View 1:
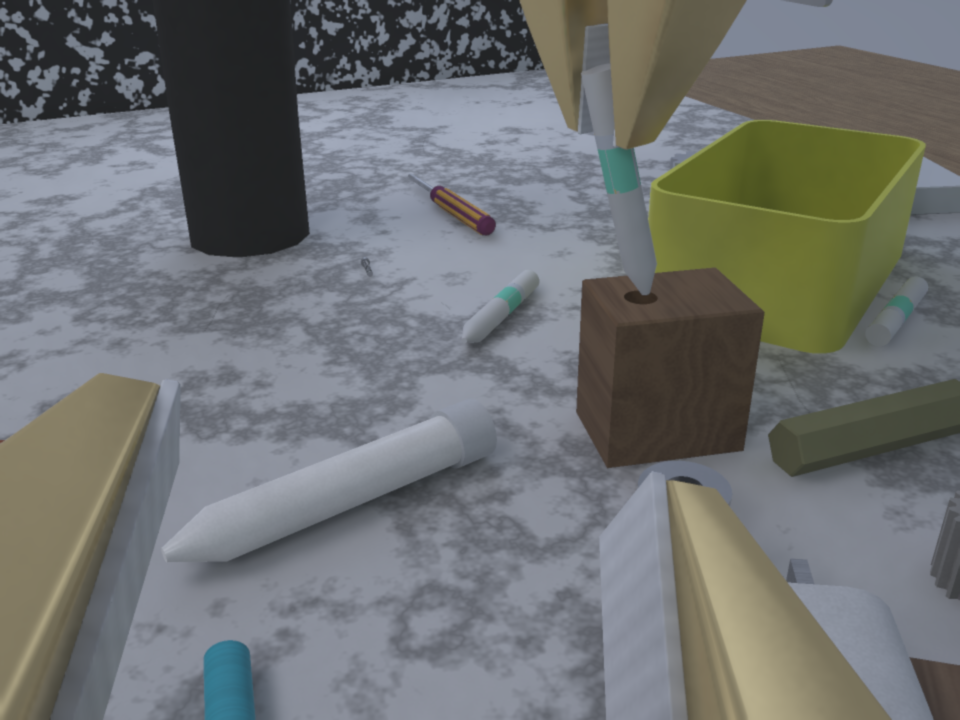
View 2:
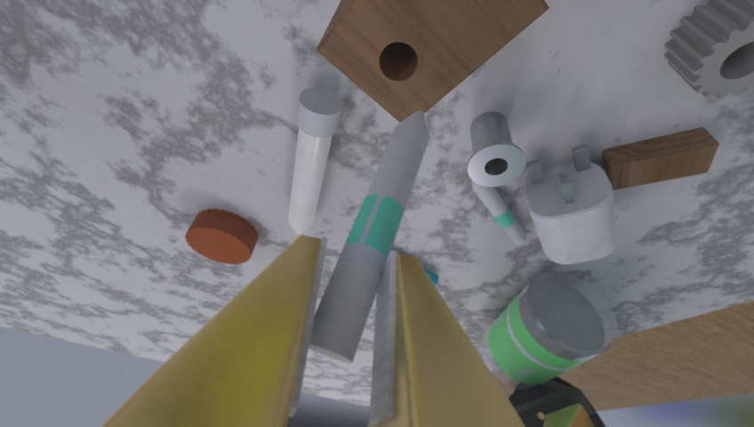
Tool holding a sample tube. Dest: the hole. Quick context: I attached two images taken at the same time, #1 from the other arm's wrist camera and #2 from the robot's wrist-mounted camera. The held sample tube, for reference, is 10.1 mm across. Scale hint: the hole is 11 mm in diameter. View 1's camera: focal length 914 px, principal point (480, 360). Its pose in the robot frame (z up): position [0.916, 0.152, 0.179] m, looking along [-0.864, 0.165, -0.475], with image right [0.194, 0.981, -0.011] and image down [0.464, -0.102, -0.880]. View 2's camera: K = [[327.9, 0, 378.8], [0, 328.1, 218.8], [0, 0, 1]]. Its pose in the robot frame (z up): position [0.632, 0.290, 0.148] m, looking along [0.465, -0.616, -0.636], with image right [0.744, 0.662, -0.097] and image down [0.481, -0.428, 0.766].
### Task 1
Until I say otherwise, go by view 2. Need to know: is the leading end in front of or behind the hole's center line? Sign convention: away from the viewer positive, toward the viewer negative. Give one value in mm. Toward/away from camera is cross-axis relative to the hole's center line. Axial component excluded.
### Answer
11.4

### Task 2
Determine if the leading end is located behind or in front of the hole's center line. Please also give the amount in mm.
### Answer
11.4 mm behind

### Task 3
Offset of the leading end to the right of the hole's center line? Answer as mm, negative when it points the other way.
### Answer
7.3

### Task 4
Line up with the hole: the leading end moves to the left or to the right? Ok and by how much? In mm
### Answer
7.3 mm left

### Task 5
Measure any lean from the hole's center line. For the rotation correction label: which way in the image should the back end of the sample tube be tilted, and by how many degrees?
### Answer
Right, 13°

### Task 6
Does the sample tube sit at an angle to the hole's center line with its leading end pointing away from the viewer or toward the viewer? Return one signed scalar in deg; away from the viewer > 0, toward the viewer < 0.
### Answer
-8
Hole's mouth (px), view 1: (640, 297)
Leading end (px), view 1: (645, 293)
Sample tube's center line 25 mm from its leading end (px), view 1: (630, 218)
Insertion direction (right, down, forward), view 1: [0.01, 0.88, 0.48]
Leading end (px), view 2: (419, 114)
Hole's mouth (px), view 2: (398, 62)
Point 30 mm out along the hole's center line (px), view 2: (390, 123)
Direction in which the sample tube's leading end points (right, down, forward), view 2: [0.31, -0.81, 0.50]
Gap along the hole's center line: 7.5 mm
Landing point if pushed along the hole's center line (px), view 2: (420, 100)
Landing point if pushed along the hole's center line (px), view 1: (644, 315)
